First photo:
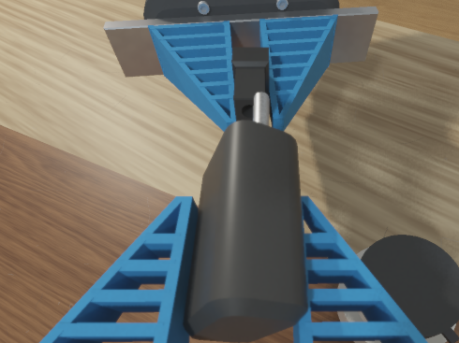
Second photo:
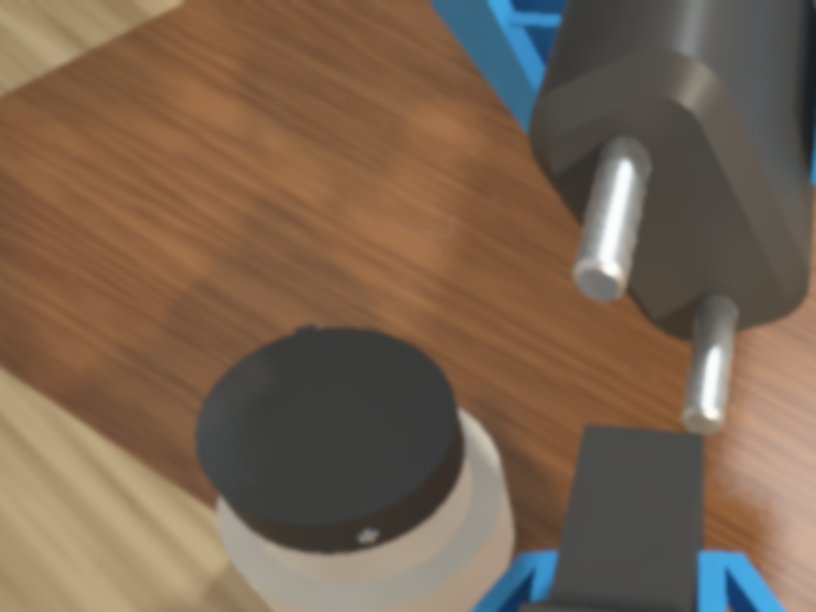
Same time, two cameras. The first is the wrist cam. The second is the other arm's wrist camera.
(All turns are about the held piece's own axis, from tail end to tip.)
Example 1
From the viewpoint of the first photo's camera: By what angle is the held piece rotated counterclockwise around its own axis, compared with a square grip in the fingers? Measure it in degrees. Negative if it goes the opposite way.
-26
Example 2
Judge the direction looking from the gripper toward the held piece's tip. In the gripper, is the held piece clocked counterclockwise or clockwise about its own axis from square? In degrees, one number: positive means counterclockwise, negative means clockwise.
-26
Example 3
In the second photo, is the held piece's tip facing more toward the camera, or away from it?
Toward
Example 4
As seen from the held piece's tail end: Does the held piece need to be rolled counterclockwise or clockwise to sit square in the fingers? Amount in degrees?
Counterclockwise, 26°
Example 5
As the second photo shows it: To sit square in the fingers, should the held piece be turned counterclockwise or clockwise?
Clockwise
